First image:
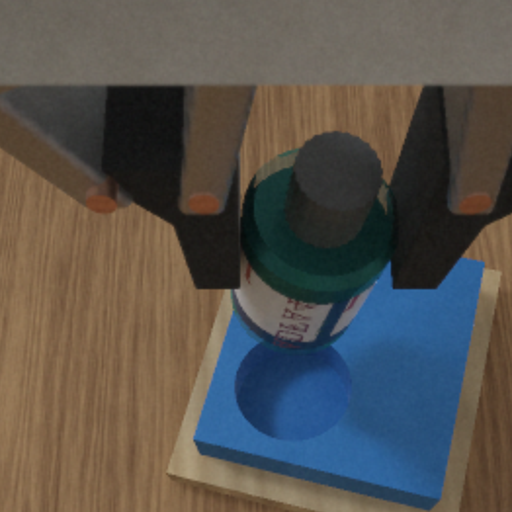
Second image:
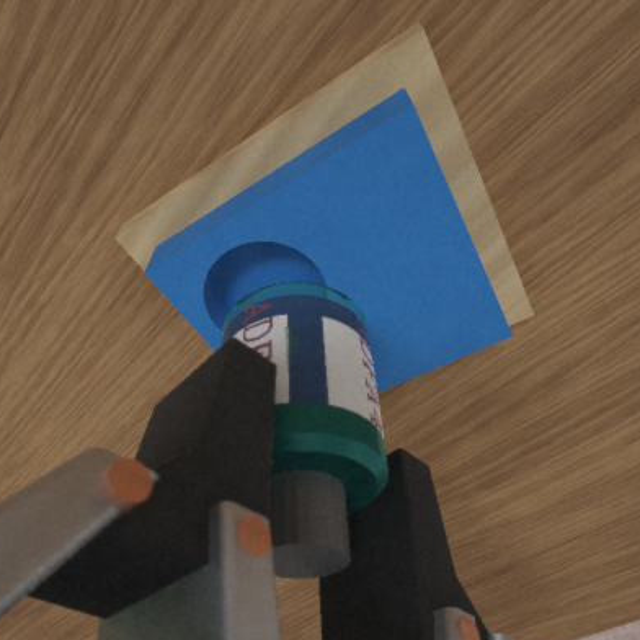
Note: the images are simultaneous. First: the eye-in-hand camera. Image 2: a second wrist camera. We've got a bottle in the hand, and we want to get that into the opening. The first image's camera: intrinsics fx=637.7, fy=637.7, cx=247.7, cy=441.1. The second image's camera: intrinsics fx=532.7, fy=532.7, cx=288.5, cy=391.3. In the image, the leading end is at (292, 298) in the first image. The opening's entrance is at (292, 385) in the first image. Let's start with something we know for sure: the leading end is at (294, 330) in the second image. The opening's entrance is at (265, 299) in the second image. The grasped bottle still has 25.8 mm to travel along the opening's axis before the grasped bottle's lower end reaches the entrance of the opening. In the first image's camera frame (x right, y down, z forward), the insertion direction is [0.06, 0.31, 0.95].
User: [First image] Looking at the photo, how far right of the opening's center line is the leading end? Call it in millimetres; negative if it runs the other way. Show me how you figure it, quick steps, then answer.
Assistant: Leading end at (292, 298), opening at (292, 385)
Gap along the axis ≈ 25.8 mm
Pushed straight in, it lands at (291, 346)
Its miss has a component of 1.4 px left
Scale that way ≈ 3.61 px/mm
Offset = 1.4 / 3.61 = 0.4 mm
Final answer: -0.4
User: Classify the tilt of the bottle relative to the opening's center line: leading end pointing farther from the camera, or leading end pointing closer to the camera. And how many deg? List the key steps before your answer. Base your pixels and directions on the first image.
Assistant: If it were straight, the bottle would be seen about 31° from end-on
It's seen about 26° from end-on
Its rear end leans 31 - 26 = 5° closer to the camera, so its leading end points farther from the camera
Final answer: 5° farther
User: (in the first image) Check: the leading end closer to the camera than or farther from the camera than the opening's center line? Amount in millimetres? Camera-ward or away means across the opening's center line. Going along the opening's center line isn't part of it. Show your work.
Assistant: The first image: leading end at (292, 298), opening at (292, 385)
The second image: leading end at (294, 330), opening at (265, 299)
Let g be the gap along the axis, d the offset away from the first image's camera, and s the offset to the right in the first image
s ≈ -0.4 mm
In the first image it looks 20.9 mm out along the axis: 0.39 g + 0.92 d = 20.9
In the second image it looks 5.8 mm out along the axis: 0.54 g - 0.67 d + 0.51 s = 5.8
Solving: g = 25.8 mm, d = 11.8 mm
Final answer: 11.8 mm farther
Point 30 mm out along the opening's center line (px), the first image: (293, 334)
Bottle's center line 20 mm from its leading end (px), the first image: (307, 258)
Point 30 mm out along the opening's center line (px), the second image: (257, 374)
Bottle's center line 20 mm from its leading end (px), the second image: (297, 407)
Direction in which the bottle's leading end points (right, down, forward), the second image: [-0.01, -0.79, 0.61]
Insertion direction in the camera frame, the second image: [0.03, -0.67, 0.74]
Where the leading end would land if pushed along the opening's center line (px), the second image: (296, 269)
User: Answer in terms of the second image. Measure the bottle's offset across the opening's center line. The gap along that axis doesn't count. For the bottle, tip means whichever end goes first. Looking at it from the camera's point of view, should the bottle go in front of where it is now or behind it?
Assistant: behind
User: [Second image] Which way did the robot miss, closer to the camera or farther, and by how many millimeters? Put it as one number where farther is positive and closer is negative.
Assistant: -9.2 mm
